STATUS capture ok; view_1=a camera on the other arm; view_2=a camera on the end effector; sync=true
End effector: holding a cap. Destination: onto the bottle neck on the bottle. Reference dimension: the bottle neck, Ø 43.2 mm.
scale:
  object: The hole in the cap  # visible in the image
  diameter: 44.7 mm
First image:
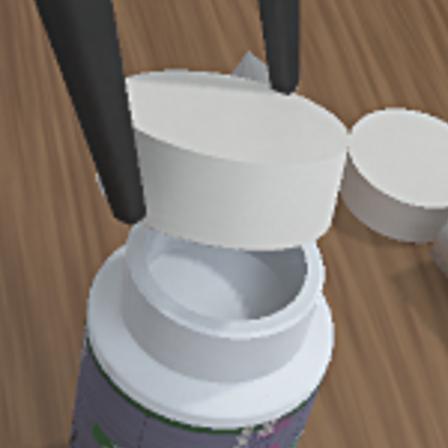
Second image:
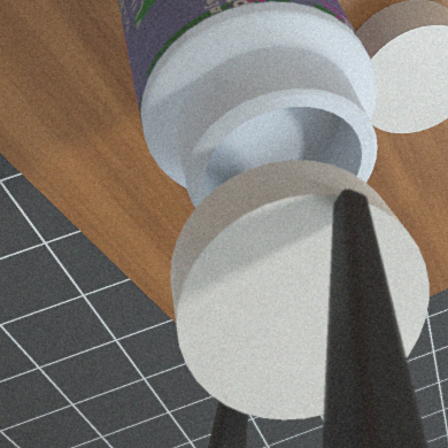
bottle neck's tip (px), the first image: (226, 256)
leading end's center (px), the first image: (214, 195)
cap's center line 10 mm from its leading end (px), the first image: (223, 149)
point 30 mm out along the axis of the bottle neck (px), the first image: (250, 155)
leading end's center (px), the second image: (288, 268)
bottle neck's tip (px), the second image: (285, 171)
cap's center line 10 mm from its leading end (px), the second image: (299, 293)
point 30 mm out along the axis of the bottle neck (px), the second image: (323, 273)
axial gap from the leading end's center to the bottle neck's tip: 22 mm
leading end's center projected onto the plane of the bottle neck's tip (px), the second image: (263, 193)
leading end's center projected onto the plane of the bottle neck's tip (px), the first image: (198, 269)
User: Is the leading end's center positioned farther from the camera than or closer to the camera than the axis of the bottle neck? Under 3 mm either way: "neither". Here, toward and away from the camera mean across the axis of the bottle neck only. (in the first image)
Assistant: closer
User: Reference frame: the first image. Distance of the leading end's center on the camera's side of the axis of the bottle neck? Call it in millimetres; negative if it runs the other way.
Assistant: +6
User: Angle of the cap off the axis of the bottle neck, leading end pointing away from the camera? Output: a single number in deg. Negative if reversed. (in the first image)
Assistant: -21
